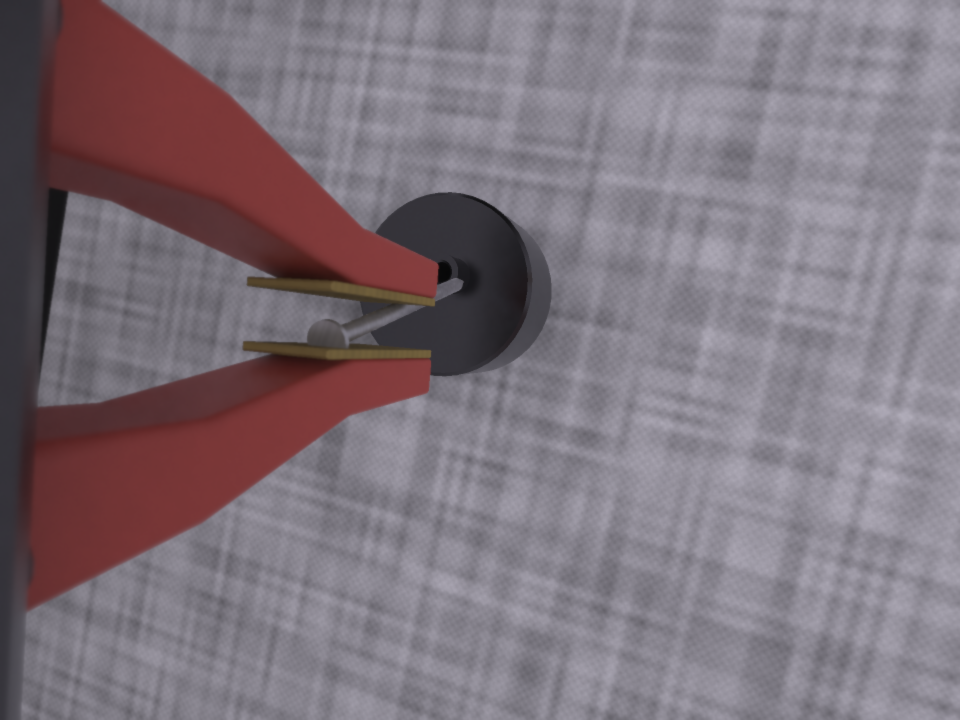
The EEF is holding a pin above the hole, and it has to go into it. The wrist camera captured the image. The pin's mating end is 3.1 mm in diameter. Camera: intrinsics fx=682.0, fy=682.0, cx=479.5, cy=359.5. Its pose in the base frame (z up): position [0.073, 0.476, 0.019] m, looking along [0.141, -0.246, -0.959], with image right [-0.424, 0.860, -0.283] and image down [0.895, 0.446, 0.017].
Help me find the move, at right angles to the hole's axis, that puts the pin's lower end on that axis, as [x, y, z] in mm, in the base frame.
[0.6, -8.2, 0.0]
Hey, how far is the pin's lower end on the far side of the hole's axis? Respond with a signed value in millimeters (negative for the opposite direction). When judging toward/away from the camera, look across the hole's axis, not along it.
-8
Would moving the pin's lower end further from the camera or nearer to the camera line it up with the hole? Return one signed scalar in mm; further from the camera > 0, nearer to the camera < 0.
+8
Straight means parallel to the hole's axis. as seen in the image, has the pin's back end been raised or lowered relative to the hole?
it's been lowered.
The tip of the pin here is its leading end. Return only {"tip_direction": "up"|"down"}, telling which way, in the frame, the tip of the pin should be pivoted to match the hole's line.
{"tip_direction": "down"}
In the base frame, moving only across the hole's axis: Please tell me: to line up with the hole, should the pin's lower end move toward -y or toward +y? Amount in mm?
-y, 8 mm
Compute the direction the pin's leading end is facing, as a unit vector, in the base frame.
[-0.22, -0.07, -0.97]
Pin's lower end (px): (462, 281)
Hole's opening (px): (440, 272)
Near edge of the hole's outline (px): (449, 274)
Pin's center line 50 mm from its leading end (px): (367, 323)
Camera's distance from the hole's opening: 17.3 cm
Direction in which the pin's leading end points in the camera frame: [0.31, -0.25, 0.92]
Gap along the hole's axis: 5 mm
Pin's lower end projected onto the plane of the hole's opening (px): (469, 283)
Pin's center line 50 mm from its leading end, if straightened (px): (372, 254)
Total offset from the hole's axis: 8 mm
